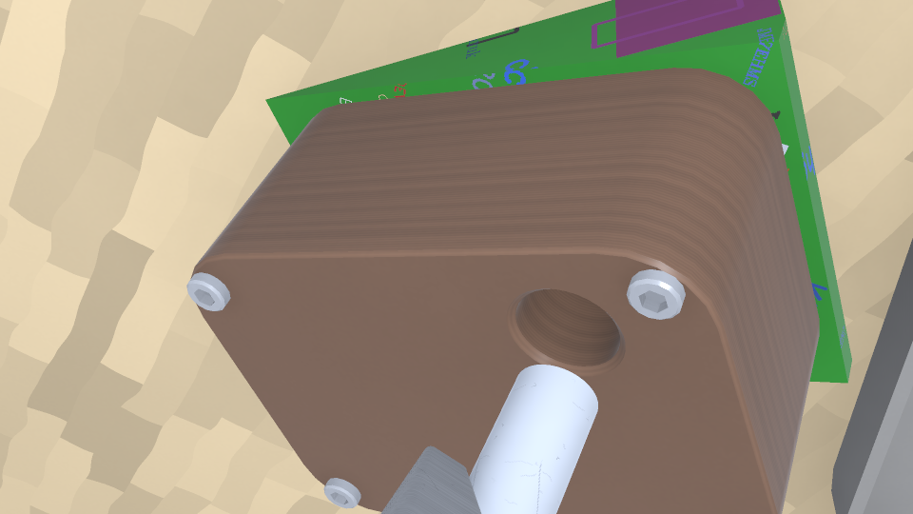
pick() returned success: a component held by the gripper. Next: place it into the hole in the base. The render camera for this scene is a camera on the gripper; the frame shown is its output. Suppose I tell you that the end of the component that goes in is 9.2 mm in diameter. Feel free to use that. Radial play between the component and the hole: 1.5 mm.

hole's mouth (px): (564, 334)
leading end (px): (556, 395)
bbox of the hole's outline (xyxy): [513, 294, 617, 371]
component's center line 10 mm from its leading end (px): (524, 468)
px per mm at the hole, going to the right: 9.1
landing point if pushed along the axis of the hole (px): (578, 343)
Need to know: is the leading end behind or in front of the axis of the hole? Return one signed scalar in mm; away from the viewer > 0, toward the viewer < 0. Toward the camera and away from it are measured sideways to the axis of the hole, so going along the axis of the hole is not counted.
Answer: 0.7
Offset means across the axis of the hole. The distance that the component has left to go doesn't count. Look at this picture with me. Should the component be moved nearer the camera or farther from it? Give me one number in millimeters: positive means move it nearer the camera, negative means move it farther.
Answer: +0.7 mm
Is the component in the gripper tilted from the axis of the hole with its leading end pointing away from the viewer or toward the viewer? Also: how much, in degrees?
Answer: 1.2° away
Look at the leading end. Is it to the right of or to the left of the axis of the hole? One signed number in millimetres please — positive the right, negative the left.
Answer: 1.7
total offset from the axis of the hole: 1.9 mm
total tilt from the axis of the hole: 1.6°
